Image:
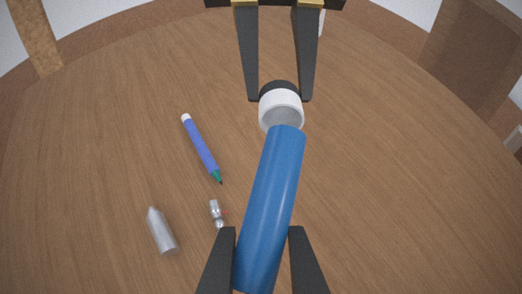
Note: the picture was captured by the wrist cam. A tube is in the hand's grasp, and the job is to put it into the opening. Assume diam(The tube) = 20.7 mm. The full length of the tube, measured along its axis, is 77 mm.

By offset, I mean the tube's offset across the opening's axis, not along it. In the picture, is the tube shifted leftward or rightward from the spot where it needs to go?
It's shifted rightward.
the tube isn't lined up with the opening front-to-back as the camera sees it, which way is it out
back, away from the camera
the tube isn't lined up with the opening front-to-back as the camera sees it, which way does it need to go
forward, toward the camera
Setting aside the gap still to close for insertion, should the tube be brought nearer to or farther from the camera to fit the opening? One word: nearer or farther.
nearer
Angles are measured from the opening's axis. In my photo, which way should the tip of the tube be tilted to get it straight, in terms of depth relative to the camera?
Away from the camera
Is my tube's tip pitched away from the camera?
No.
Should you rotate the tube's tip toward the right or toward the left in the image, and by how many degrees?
Toward the left, 16°
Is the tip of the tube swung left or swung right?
It's swung right.
